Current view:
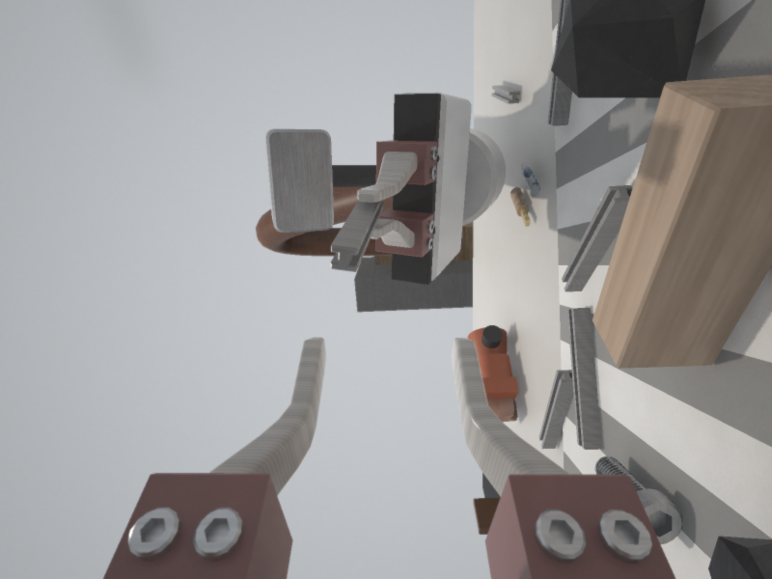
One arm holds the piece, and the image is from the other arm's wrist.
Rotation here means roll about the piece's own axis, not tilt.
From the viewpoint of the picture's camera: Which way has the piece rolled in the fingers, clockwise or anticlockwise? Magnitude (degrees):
5.3° clockwise
